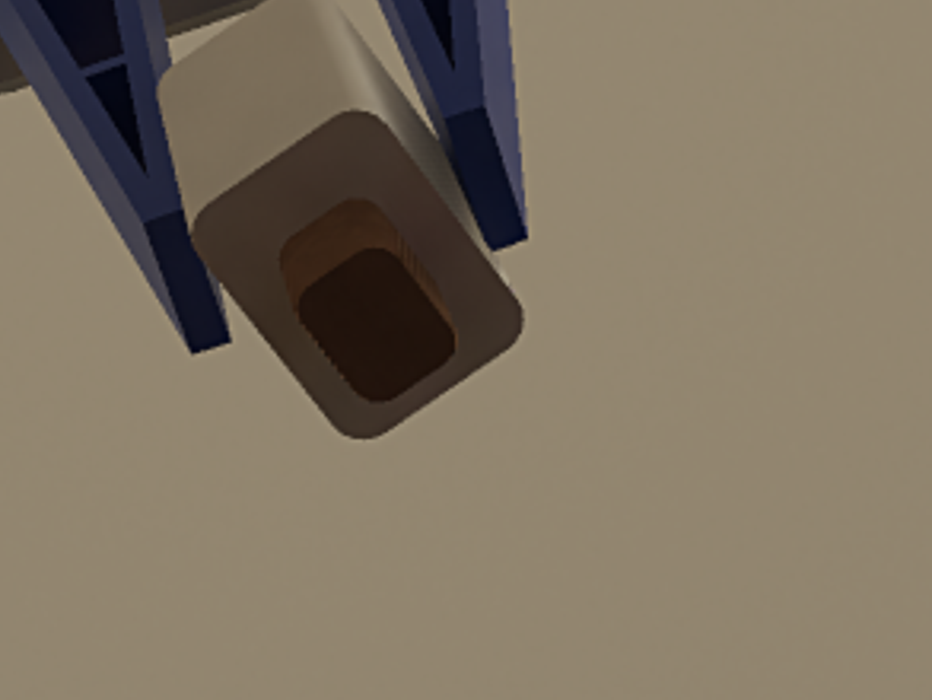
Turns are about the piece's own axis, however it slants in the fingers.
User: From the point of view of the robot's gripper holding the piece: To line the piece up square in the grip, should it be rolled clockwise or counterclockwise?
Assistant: Counterclockwise

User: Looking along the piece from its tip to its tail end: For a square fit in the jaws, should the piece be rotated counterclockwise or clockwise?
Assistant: Clockwise
